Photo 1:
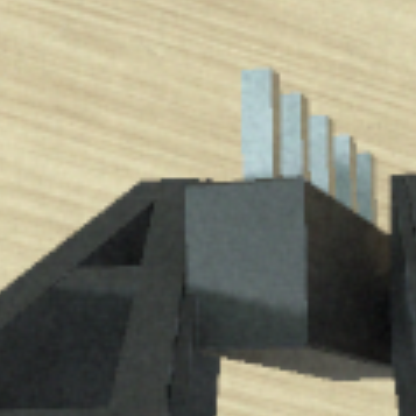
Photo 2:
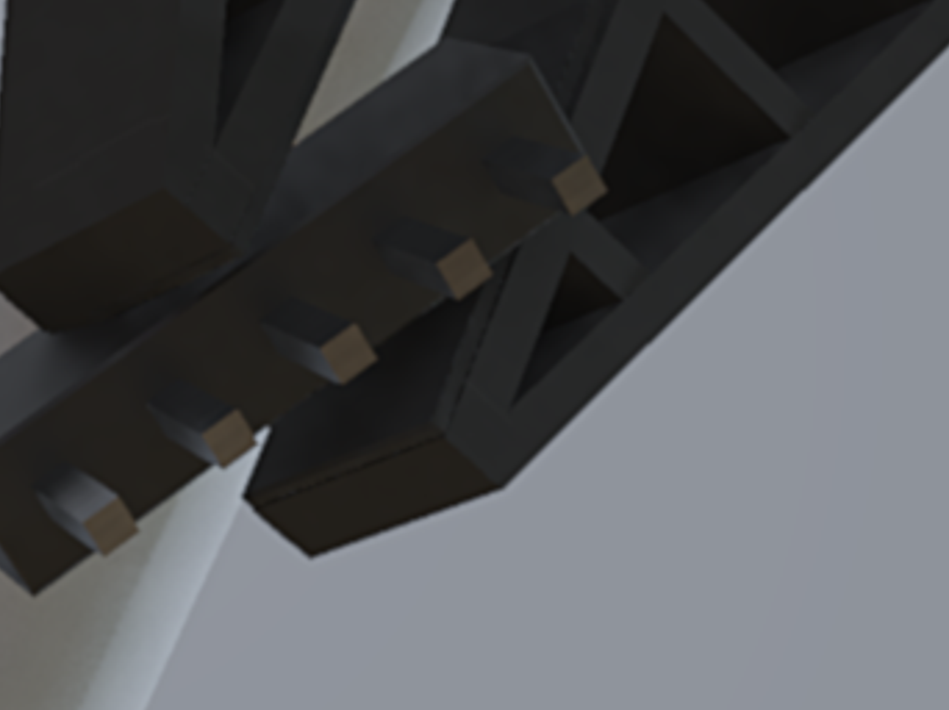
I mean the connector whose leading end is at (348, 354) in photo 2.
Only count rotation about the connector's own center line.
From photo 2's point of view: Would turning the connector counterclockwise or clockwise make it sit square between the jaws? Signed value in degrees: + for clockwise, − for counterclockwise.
-16

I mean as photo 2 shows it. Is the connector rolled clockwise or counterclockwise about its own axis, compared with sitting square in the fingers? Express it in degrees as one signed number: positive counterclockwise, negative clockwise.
-16

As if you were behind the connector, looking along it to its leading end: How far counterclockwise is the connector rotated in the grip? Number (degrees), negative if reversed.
16
